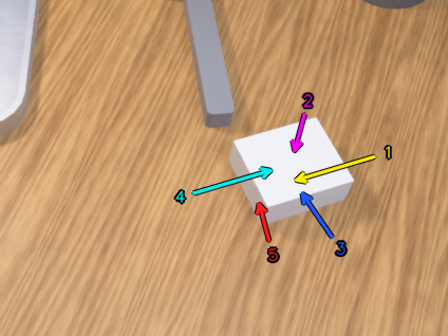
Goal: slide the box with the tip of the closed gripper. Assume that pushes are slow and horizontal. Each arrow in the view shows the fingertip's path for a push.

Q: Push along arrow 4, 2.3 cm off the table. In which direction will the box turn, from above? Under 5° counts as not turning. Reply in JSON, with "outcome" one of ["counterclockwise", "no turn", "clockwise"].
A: {"outcome": "no turn"}
